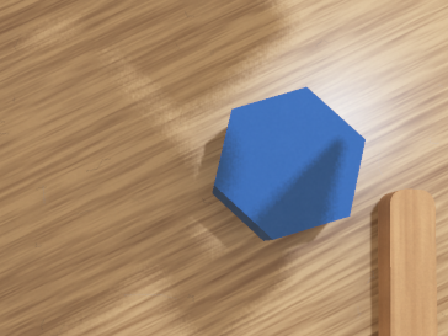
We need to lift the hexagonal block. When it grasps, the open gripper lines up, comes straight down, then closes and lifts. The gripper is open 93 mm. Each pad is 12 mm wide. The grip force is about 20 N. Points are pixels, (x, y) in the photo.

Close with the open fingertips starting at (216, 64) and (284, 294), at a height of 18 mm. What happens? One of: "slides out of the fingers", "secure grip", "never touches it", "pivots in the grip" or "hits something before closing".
secure grip
